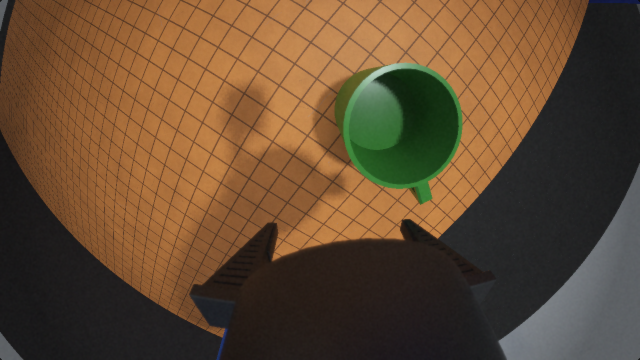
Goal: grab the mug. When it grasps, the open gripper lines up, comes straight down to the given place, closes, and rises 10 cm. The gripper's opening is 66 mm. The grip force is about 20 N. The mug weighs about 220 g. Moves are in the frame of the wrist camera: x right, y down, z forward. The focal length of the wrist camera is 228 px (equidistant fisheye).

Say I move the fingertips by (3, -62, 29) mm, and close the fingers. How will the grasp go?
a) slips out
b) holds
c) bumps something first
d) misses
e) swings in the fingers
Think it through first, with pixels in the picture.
Open fingertips: (291, 124) and (389, 124)
Their height above the table: 71 mm
Way in: clear.
The fingers overlap it by 12 mm from their tips.
Width at the pads: 3 mm
Once gripped, the pads press on it head-on.
Weight: about 220 g
Center of mass: (390, 122), 44 mm horizontally from the middle of where it's gripped
The pads can hold that.
Answer: b

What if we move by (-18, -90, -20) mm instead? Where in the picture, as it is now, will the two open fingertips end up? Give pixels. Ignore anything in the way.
(238, 51) and (371, 46)

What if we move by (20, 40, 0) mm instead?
(316, 296) and (425, 286)
